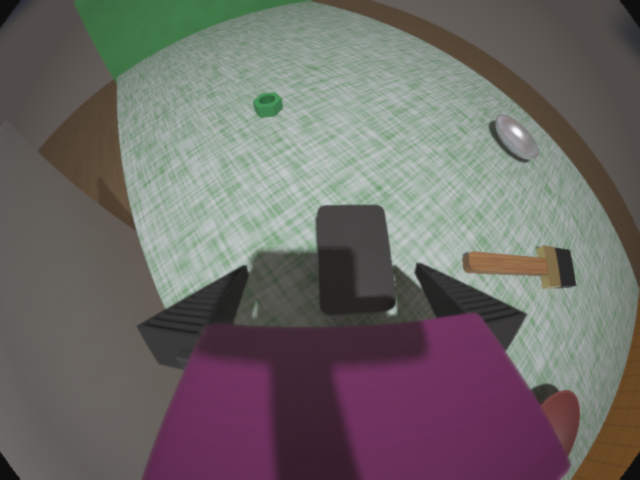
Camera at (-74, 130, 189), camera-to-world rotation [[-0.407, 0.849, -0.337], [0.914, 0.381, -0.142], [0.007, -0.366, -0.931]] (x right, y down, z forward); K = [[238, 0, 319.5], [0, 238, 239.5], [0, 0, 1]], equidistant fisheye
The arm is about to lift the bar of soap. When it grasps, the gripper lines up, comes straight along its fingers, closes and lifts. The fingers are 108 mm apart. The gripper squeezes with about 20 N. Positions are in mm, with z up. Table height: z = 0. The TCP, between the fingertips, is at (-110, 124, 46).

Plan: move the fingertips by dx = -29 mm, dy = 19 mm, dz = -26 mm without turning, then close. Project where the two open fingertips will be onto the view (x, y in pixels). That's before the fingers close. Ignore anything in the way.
(297, 256) and (432, 253)

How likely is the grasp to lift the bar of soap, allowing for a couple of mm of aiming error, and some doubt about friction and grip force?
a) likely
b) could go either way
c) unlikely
a
